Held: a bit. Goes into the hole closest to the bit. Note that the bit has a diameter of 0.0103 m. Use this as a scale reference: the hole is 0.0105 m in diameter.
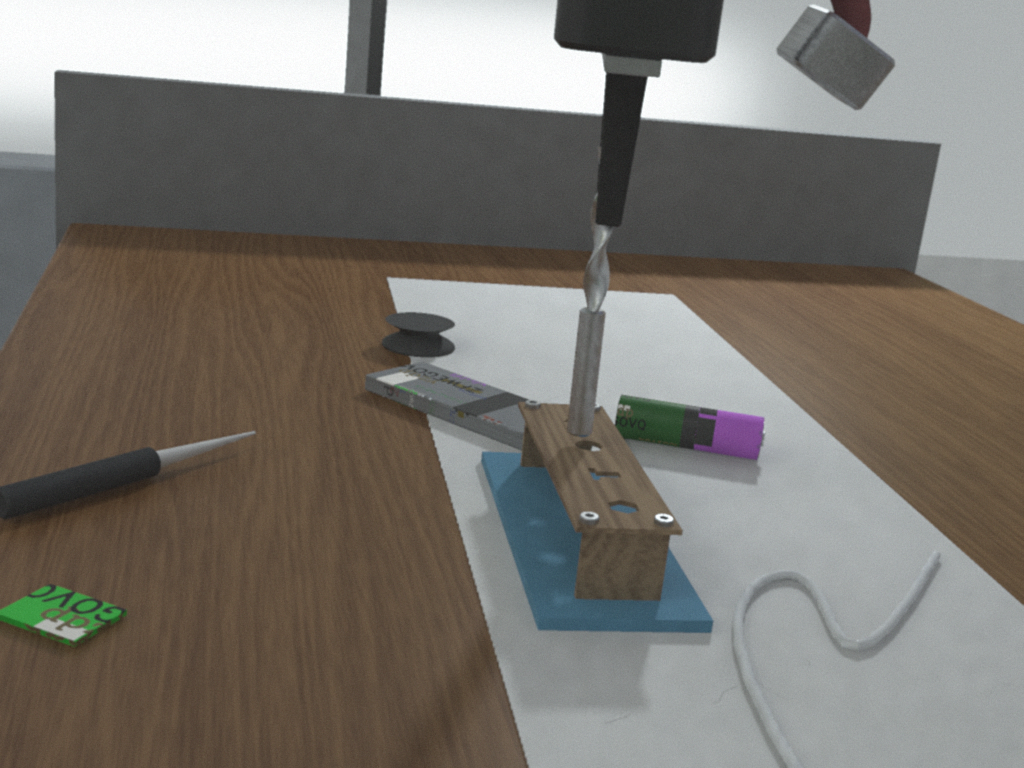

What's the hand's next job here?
Swing the bit's rear end 3.8° toward the viewer, pivoting on its leading end. Move the bit 4.6 mm to the right. Then guide it straight in.
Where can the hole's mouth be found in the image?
(589, 445)
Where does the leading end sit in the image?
(579, 433)
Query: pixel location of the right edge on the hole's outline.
(602, 447)
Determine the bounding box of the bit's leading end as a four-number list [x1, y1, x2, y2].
[568, 430, 589, 436]
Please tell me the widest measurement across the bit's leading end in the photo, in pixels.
20
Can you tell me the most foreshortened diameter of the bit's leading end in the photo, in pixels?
6
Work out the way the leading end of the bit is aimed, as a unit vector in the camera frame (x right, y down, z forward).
[-0.09, 0.97, 0.24]
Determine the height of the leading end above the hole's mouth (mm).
4.4
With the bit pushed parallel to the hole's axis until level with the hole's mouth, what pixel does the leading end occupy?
(577, 444)
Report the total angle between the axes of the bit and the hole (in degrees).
3.9
